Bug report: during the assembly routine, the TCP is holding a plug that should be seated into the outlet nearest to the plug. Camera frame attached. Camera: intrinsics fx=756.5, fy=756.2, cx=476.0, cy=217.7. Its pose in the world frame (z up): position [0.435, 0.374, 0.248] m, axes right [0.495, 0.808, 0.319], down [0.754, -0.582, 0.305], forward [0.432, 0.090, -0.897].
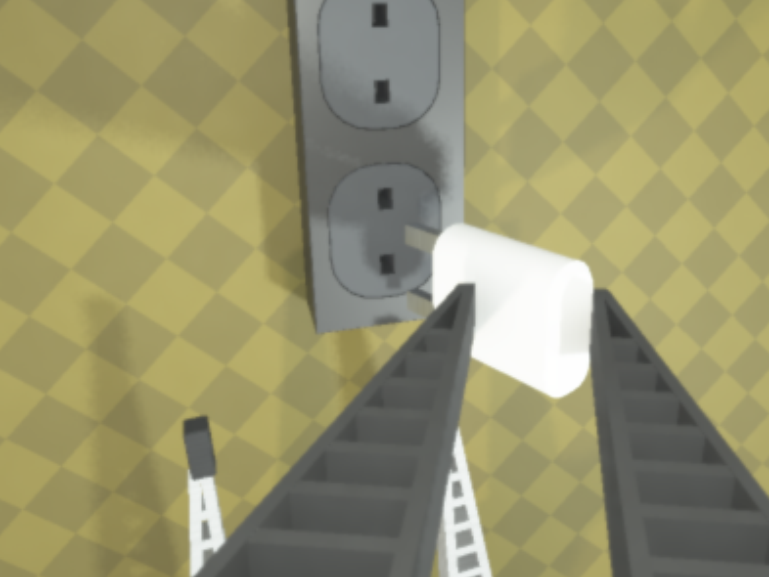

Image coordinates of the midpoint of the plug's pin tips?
[409, 265]

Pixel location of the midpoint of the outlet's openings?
[386, 232]

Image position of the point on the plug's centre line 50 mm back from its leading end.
[529, 314]

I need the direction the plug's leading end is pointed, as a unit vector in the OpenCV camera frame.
[-0.70, -0.22, 0.68]

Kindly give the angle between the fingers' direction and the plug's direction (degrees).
49°

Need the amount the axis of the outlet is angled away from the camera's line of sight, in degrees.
23°

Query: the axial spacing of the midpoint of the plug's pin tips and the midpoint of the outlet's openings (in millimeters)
7.8 mm

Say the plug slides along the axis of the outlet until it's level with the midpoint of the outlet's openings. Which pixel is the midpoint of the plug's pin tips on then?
[404, 256]

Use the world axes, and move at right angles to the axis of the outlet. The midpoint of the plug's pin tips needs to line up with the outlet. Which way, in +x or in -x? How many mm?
-x, 10.6 mm

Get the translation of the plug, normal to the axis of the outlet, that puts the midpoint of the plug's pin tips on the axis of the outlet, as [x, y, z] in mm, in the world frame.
[-10.6, 0.1, 0.0]

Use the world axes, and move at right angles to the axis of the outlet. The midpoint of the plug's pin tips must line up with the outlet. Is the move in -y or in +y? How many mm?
+y, 0.1 mm

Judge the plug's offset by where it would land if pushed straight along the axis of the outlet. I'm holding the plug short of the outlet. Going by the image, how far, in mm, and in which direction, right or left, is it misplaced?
5.5 mm, right

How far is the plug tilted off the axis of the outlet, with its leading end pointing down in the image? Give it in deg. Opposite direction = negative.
1

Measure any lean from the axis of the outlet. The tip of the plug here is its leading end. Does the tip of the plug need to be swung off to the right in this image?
Yes.

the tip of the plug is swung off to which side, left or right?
left

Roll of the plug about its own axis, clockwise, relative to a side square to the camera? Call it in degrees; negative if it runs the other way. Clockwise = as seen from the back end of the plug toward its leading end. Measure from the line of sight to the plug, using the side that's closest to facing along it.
-32

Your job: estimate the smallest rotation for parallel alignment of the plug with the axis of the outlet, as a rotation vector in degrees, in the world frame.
[22, -13, 0]

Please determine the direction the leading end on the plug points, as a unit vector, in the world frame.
[-0.22, -0.38, -0.90]

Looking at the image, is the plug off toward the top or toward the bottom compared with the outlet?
It's off toward the bottom of the image.

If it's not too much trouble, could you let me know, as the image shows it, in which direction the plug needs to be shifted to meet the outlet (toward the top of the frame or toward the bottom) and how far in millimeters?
Toward the top of the frame, 9.1 mm

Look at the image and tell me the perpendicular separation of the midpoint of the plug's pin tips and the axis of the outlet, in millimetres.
10.6 mm
